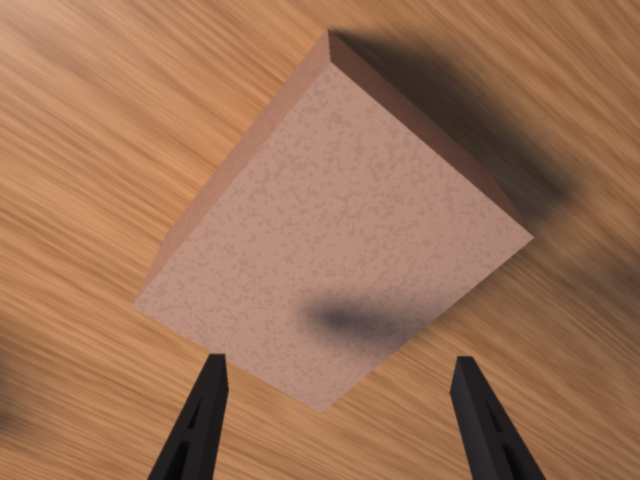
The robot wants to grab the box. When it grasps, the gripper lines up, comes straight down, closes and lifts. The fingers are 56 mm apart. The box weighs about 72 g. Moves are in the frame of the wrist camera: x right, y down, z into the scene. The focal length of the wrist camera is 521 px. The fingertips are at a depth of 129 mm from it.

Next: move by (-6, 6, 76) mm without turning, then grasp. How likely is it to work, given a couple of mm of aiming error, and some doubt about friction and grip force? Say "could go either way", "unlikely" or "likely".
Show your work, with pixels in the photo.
Open fingertips: (245, 339) and (388, 341)
Their height above the table: 10 mm
Way in: clear.
The fingers overlap it by 33 mm from their tips.
They only catch its edge, so the first finger pushes it aside.
Answer: unlikely
